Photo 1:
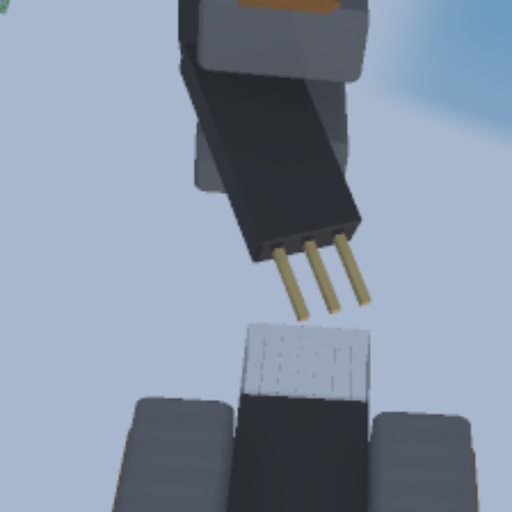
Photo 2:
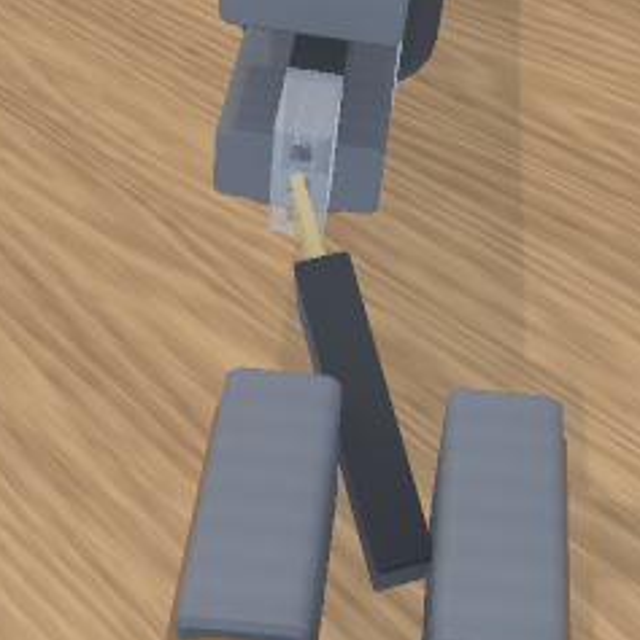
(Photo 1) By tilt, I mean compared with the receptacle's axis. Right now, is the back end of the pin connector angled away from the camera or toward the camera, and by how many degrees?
Toward the camera, 24.6 degrees
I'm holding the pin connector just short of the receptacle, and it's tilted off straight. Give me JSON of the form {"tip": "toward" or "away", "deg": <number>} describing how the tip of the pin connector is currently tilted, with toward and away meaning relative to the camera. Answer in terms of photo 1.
{"tip": "away", "deg": 24.6}
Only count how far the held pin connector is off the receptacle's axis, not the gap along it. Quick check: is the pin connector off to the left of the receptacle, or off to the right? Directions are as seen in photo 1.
It's off to the right.
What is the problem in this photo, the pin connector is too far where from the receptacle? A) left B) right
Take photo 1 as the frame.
B
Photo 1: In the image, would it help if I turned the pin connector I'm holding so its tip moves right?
No
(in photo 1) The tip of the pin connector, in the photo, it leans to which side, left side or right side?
right
